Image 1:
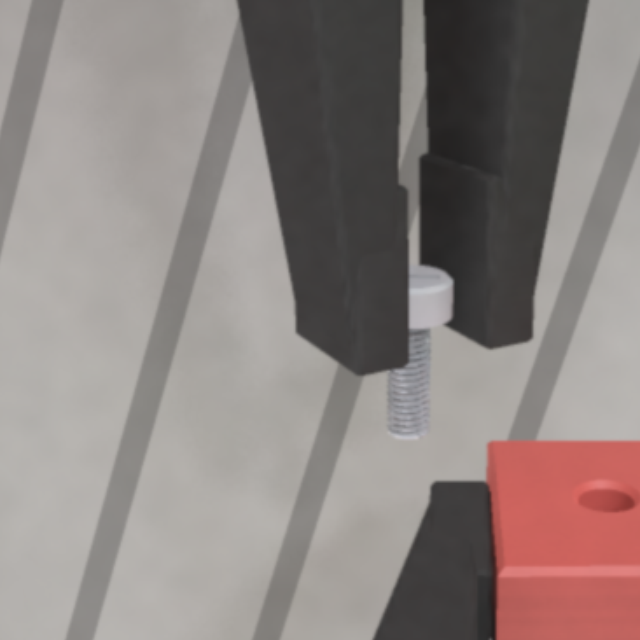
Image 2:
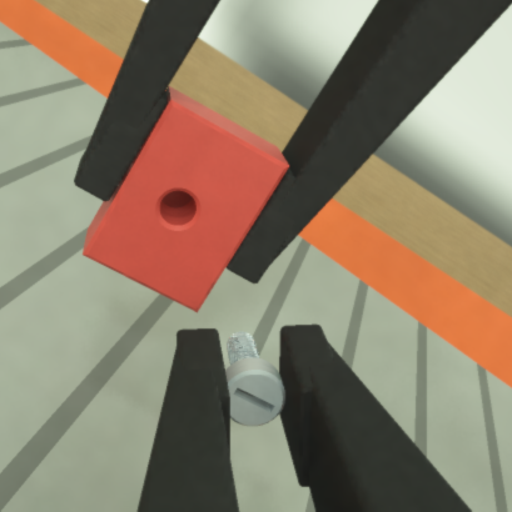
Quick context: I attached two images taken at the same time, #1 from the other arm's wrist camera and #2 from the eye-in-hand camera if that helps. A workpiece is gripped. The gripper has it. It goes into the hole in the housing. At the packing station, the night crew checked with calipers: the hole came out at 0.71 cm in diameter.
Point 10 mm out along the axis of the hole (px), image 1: [610, 422]
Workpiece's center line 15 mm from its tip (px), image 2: [249, 379]
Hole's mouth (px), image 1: [606, 495]
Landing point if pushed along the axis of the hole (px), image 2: [240, 343]
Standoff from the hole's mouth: 0.04 cm
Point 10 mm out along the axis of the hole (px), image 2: [180, 226]
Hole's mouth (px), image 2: [178, 209]
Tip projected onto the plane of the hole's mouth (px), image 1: [408, 433]
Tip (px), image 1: [408, 430]
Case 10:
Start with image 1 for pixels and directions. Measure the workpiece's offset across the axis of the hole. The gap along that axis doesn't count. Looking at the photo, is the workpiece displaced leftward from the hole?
Yes
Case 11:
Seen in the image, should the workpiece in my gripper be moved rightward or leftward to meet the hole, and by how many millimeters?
Rightward, 26.4 mm
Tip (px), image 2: [240, 344]
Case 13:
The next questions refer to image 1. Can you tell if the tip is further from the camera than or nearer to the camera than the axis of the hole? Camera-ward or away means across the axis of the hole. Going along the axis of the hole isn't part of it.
Further
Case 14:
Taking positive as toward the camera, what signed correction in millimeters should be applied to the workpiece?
+17.3 mm
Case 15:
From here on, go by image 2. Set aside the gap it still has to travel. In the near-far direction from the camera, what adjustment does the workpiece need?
Move it nearer the camera.
